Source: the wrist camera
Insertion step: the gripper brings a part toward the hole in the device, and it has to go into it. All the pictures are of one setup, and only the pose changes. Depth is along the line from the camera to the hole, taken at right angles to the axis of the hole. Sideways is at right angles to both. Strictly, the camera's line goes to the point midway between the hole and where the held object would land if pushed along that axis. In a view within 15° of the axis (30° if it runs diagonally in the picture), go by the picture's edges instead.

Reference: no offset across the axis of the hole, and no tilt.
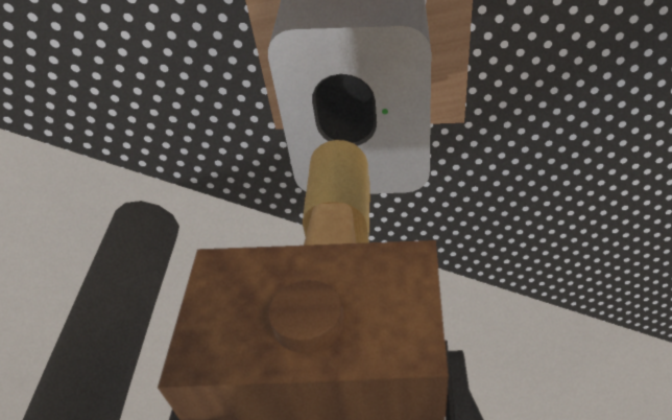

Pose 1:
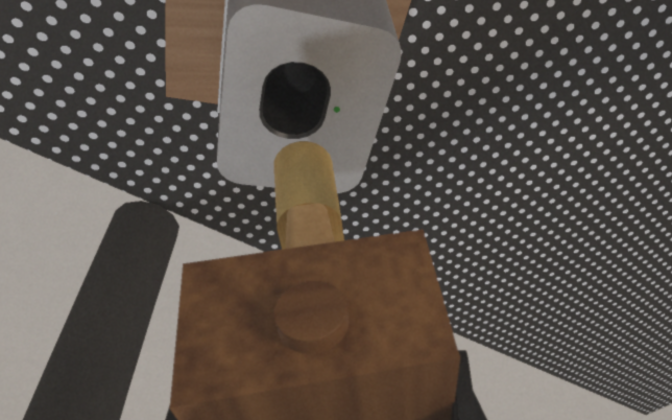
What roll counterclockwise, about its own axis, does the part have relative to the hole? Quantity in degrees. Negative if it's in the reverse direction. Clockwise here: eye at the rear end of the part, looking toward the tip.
17

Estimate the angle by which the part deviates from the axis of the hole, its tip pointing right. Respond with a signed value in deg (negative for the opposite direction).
-1

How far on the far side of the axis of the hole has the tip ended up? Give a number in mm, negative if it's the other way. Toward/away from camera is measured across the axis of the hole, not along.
7.3

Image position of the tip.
[304, 173]

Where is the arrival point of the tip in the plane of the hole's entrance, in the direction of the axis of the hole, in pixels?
[300, 122]

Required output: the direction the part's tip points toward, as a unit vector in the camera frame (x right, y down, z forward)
[-0.19, -0.74, 0.65]

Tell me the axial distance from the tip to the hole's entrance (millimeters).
23.1 mm

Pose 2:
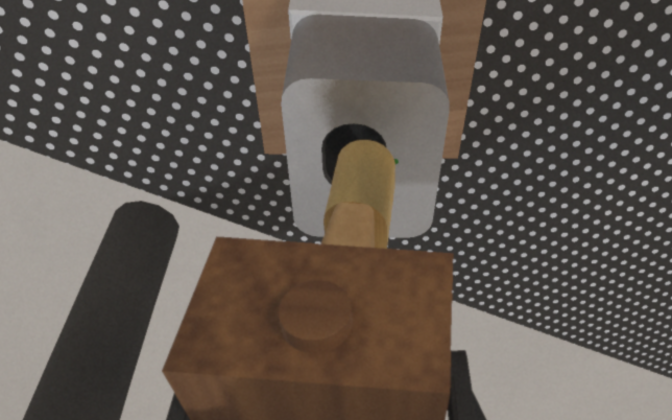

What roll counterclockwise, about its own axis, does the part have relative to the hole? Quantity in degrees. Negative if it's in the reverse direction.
3

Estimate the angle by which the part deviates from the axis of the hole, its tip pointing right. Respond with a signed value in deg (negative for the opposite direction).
7

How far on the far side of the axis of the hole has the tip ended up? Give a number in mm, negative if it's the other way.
-7.6

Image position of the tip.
[367, 171]

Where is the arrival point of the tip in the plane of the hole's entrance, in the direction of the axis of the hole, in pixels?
[367, 140]

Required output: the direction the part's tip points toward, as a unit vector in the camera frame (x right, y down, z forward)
[0.07, -0.74, 0.66]

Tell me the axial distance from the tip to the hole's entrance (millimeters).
14.1 mm

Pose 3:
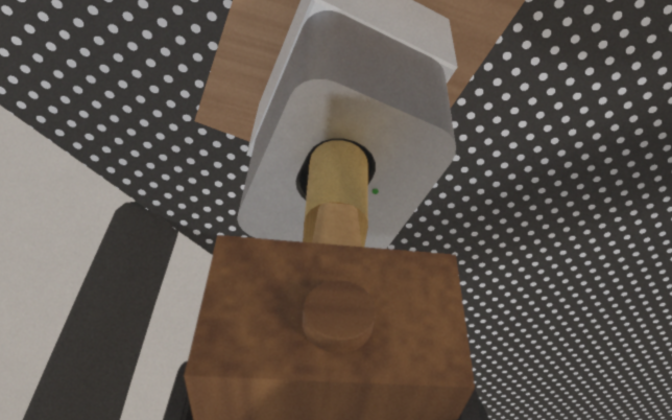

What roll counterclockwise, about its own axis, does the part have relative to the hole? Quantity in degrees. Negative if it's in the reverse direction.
18

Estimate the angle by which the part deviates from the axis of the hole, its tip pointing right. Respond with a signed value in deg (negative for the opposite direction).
-1

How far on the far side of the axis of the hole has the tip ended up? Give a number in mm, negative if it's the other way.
-2.0

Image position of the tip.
[337, 172]

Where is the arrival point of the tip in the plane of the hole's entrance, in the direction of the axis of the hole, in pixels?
[338, 170]

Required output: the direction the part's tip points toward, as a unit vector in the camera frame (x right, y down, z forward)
[-0.05, -0.74, 0.67]

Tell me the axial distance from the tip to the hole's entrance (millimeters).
0.5 mm

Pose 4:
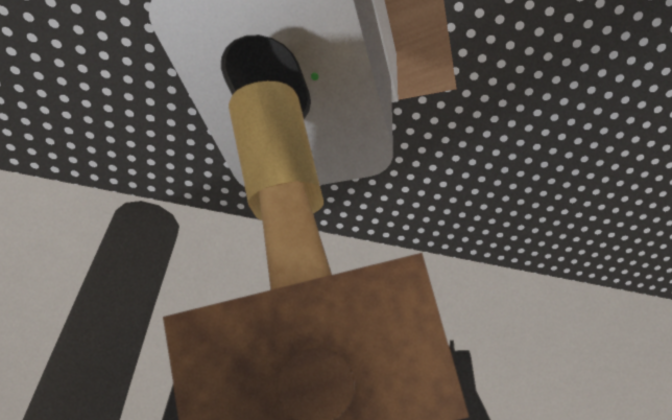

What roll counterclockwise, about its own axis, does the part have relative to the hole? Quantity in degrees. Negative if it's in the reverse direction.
-10

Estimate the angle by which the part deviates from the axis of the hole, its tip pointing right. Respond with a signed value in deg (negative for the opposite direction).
-22

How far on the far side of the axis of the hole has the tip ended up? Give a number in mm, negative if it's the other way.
-2.4

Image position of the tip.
[266, 108]

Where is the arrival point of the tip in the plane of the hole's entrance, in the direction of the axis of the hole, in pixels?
[273, 78]

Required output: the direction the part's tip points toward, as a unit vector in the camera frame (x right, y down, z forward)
[-0.26, -0.93, 0.25]

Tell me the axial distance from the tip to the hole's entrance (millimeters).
13.2 mm

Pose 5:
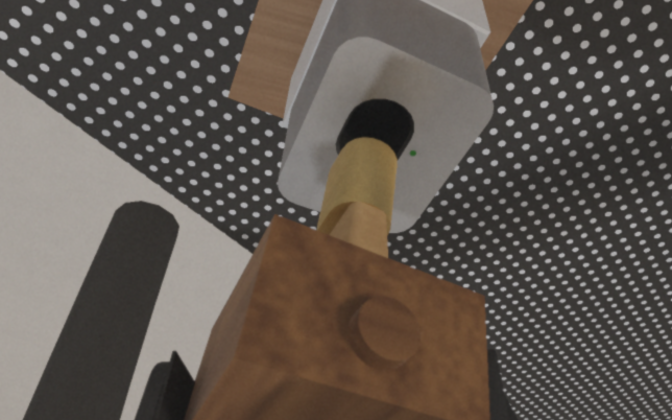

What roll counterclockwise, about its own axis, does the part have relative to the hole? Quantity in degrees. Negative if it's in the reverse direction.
-2

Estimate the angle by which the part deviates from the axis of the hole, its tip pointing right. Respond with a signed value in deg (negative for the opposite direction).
5

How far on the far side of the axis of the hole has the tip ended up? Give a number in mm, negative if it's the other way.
1.9

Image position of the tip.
[362, 167]

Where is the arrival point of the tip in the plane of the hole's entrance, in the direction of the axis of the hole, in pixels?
[363, 142]

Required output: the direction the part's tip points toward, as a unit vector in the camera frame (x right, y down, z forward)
[0.05, -0.76, 0.65]

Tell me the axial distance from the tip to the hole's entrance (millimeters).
11.4 mm

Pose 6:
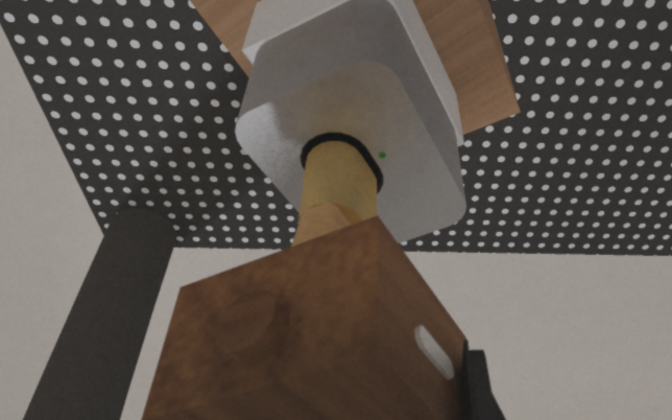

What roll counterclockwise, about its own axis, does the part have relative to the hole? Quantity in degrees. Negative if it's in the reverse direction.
0

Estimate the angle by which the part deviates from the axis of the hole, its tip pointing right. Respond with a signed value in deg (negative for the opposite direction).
0

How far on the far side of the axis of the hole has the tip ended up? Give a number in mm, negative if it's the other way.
-0.6

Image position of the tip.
[342, 171]

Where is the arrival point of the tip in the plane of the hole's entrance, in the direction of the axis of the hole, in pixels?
[342, 168]

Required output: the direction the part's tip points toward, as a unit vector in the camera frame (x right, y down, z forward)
[-0.04, -0.74, 0.67]

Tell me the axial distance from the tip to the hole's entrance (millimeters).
1.3 mm

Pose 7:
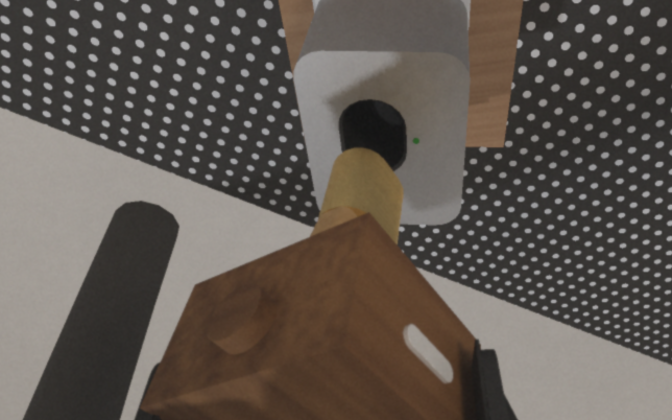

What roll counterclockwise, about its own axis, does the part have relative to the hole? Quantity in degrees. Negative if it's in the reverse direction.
30

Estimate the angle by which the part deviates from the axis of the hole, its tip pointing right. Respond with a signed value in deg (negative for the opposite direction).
2

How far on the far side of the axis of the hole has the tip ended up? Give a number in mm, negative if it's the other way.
4.6

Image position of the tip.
[369, 178]

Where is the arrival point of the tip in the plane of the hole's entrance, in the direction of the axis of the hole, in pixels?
[373, 152]

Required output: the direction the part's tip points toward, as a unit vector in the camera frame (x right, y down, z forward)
[0.08, -0.72, 0.69]

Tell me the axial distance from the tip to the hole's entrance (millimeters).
12.3 mm
